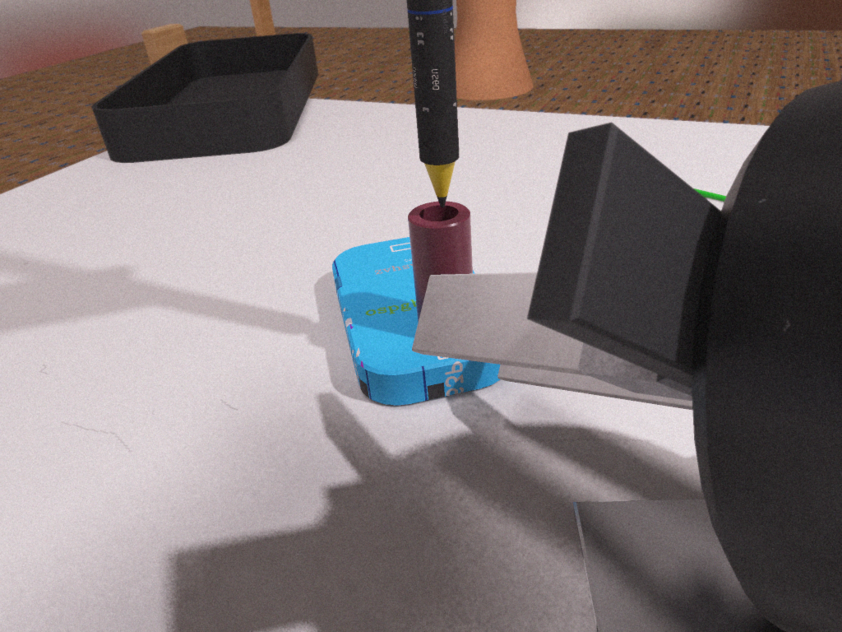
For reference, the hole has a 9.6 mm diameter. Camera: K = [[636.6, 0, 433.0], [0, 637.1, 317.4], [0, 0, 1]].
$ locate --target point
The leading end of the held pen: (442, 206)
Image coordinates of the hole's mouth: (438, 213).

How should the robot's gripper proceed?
Swing the held pen's tail end 3° further from the camera, pivoting on its lower end. Shift the held pen 1.0 mm to the left and 1.3 mm further from the camera. Then slide it straight in.

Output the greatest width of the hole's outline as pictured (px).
39

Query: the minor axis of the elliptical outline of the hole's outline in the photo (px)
16

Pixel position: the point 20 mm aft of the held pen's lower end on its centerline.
(437, 124)

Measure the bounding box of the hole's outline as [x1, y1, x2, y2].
[419, 205, 458, 221]

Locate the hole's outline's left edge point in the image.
(419, 214)

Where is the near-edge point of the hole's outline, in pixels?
(439, 221)

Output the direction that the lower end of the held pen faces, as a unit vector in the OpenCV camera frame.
[0.07, 0.81, 0.59]

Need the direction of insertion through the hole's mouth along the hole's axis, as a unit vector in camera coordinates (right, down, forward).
[0.07, 0.83, 0.55]

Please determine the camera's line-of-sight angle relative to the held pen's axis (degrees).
64

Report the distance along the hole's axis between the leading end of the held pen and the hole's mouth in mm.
2.2 mm

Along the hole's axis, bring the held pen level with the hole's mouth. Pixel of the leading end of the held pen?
(443, 214)
